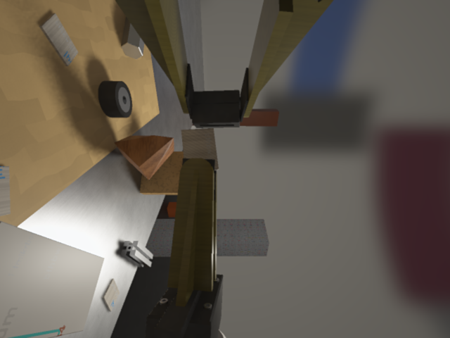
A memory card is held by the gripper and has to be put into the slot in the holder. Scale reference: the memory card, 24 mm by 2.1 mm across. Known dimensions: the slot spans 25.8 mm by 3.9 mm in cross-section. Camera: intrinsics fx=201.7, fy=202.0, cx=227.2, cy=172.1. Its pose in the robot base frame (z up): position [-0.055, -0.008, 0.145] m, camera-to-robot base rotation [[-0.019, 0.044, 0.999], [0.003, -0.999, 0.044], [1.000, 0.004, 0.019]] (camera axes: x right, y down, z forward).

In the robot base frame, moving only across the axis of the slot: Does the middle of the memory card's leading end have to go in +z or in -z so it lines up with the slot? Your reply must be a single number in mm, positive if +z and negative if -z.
14.3

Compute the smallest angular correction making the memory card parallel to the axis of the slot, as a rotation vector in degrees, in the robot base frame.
[8, 0, 5]

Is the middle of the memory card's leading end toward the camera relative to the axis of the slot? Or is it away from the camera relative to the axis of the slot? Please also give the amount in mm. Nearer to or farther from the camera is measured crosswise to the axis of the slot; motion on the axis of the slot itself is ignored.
Can't tell exactly from this view: probably between 2.0 mm toward and 9.0 mm away. A closer look or another angle would help.

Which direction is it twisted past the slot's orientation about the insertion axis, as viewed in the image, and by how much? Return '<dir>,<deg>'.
clockwise,15.4

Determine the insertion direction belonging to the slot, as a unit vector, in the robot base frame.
[0.03, 1.00, 0.01]

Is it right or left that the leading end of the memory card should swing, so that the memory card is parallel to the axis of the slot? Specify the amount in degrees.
Right, 7.4°

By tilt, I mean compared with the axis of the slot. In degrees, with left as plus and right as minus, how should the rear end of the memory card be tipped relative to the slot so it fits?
+7.4°

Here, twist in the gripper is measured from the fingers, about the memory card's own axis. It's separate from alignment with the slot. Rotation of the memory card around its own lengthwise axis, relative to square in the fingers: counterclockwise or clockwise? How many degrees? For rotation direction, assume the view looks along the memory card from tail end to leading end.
Clockwise, 16.0°

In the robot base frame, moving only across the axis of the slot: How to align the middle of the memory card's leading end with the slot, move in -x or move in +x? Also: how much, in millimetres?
Unclear from this view: probably between 7.0 mm -x and 3.0 mm +x. I'd look again from closer, or from another side.

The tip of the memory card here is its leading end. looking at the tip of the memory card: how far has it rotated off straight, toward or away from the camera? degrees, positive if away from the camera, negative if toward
+6.1°

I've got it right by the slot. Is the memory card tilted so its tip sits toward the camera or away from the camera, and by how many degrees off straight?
Tip away from the camera, 6.1°
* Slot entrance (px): (216, 125)
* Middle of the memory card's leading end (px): (197, 129)
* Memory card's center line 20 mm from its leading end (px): (200, 155)
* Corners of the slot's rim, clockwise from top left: (198, 124), (233, 124), (234, 125), (200, 126)
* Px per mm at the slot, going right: 1.4
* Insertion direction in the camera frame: [0.01, -1.00, 0.08]
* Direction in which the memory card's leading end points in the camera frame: [-0.13, -0.98, 0.17]
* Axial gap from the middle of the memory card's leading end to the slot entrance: 2.5 mm
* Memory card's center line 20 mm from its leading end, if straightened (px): (196, 155)
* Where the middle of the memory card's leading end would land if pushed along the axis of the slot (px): (197, 126)
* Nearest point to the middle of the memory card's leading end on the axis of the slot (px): (216, 128)
